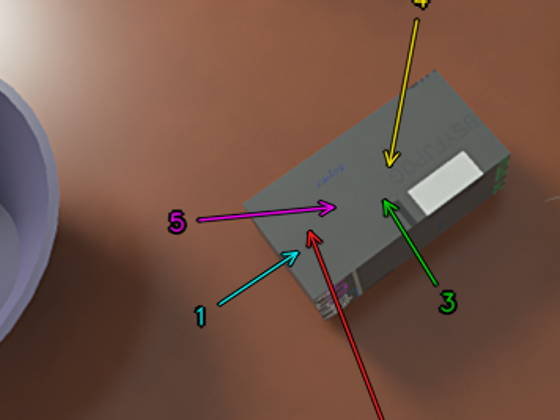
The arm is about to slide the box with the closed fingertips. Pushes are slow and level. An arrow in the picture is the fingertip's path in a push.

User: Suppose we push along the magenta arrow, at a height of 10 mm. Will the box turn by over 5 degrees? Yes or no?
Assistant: Yes
